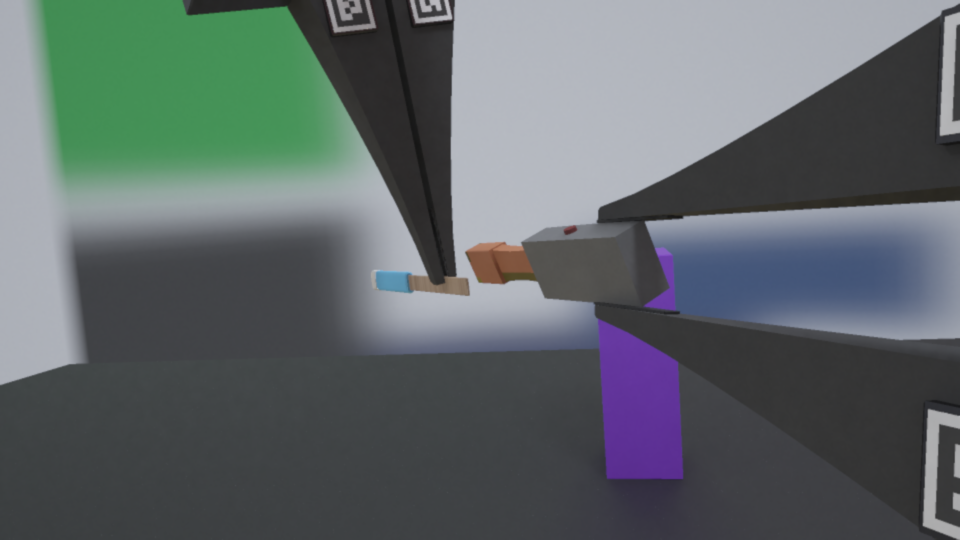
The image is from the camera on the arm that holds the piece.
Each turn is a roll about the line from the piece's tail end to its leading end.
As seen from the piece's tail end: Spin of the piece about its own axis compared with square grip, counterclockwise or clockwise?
counterclockwise
